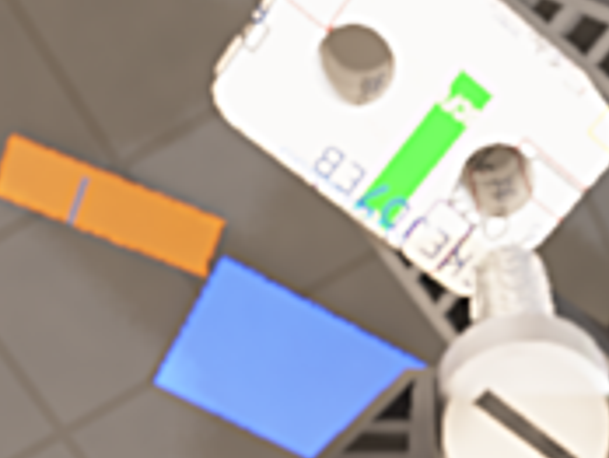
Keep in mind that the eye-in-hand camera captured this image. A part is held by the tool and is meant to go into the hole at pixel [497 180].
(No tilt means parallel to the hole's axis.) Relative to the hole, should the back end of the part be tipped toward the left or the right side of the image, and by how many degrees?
Toward the right side, 2 degrees
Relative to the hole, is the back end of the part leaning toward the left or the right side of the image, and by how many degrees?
Toward the left side, 2 degrees
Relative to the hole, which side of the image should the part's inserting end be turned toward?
Left
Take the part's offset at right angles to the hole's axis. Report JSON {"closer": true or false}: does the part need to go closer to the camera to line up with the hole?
{"closer": true}
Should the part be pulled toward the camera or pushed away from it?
pulled
